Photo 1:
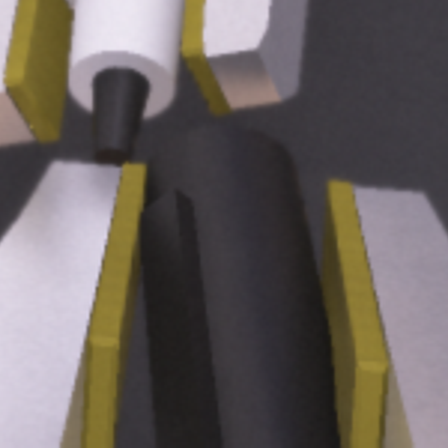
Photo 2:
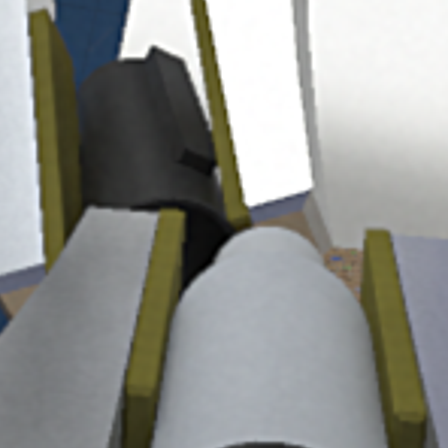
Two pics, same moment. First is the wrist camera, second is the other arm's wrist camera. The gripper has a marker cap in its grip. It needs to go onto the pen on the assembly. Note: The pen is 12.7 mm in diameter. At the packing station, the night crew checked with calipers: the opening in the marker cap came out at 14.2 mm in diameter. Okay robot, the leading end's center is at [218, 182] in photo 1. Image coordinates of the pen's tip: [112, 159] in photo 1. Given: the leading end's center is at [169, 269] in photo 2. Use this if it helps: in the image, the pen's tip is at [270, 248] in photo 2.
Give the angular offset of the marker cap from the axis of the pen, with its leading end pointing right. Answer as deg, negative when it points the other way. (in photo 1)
-8
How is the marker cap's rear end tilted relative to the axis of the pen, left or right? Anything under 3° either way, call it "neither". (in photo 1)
Right
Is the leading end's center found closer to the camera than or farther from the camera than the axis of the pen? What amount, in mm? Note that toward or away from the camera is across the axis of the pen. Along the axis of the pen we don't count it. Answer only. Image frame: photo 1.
0.5 mm closer
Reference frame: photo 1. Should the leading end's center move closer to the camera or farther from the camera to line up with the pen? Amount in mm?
0.5 mm farther
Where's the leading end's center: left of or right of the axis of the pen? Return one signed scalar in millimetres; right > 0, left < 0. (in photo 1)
10.9
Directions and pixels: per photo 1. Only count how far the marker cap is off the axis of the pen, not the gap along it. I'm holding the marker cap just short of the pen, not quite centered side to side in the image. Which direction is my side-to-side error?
Rightward.
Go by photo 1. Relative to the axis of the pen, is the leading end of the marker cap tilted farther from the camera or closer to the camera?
Farther
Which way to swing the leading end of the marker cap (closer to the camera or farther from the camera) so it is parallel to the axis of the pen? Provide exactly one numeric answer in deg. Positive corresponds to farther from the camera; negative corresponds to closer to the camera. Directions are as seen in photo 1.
-8
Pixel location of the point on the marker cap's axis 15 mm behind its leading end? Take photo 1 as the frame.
[236, 304]
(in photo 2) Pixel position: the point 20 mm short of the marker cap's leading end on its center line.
[149, 189]
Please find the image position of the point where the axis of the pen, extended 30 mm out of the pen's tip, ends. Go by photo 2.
[270, 158]
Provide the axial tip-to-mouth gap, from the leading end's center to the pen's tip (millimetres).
1.7
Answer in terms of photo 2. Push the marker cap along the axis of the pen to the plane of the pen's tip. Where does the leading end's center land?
[168, 275]
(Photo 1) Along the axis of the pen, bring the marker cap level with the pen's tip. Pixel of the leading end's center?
[219, 167]
